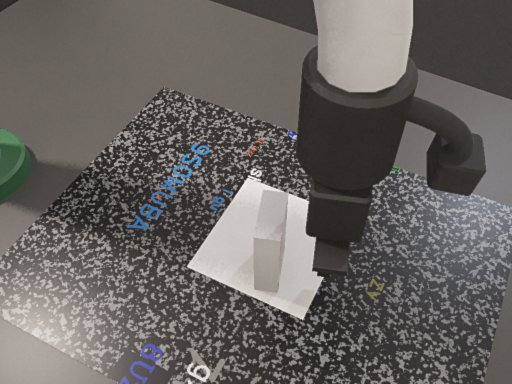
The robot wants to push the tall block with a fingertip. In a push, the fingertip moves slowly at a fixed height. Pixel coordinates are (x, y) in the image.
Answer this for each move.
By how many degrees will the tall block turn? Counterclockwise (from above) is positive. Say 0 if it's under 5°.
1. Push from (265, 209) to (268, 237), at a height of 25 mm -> 0
